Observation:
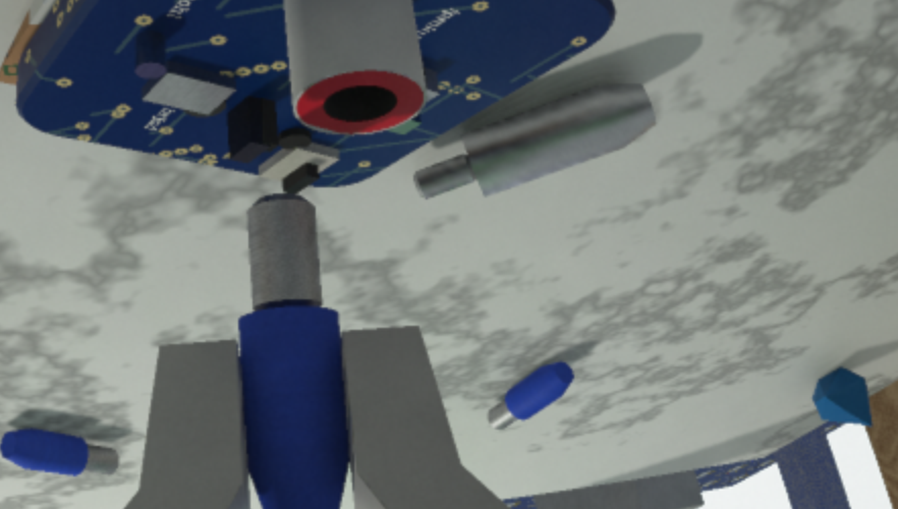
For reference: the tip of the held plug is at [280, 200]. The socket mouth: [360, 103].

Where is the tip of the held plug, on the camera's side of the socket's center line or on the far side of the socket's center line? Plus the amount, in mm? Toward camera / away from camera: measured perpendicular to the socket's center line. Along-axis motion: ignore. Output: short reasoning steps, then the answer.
Tip at [280, 200], socket at [360, 103]
Gap along the axis ≈ 6.3 mm
Pushed straight in, it lands at [276, 153]
Its miss has a component of 41.4 px away from the camera
Scale that way ≈ 4.04 px/mm
Offset = 41.4 / 4.04 = 10.2 mm
Answer: 10.2 mm to the far side

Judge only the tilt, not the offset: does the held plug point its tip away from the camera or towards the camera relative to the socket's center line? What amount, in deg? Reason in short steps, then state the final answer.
Tip at [280, 200]
30 mm back along its center line: [298, 457]
If it were straight, that would be at [300, 455]
The difference has a component of 3.5 px away from the camera
At about 1.34 px/mm, that's 3.5 / 1.34 = 2.6 mm
Its tail end leans asin(2.6 / 30) = 5° that way, so its tip points towards the camera
Answer: 5° towards

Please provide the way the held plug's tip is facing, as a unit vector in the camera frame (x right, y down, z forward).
[-0.07, -0.99, 0.13]
